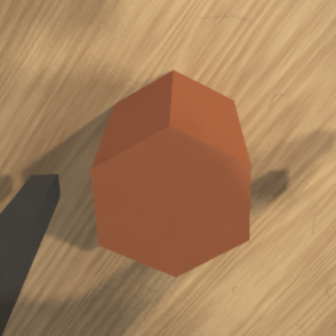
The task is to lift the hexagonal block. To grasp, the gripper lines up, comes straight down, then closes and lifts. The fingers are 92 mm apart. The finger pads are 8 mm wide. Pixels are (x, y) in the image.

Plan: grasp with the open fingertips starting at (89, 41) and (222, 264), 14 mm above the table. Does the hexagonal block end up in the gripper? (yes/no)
yes
